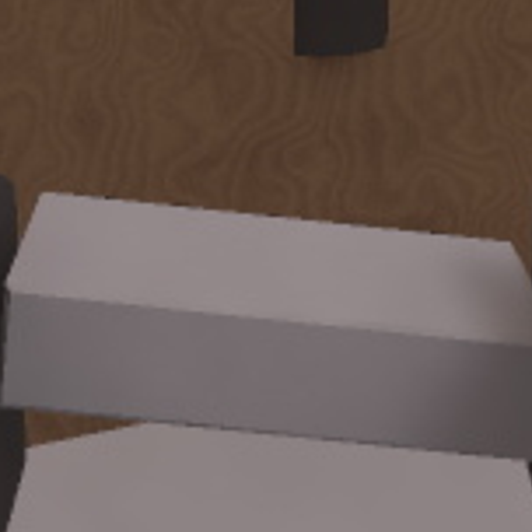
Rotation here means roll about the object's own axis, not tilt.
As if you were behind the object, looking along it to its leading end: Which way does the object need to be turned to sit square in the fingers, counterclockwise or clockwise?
counterclockwise
